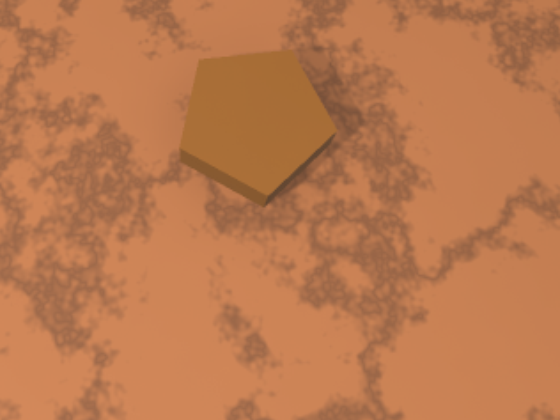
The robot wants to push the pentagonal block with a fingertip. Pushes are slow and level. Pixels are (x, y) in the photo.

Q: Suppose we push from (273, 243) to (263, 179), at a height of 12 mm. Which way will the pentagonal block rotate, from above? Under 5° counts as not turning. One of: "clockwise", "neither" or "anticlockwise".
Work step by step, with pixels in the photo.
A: In the photo, it goes mostly up.
The center of mass is at (253, 122).
The push's line passes through the center of mass.
Pushing up, through the center of mass, slides it with almost no turn.
Answer: neither
